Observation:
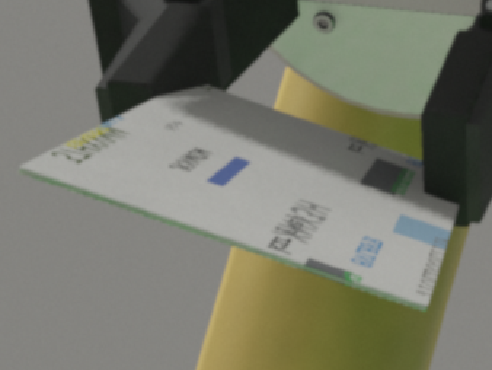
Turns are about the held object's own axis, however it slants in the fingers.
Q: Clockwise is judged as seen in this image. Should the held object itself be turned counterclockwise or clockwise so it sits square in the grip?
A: counterclockwise
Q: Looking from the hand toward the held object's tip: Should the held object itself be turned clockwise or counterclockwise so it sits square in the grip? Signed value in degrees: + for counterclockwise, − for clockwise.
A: -15.3
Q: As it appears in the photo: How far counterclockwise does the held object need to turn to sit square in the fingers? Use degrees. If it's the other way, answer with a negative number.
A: +15.3
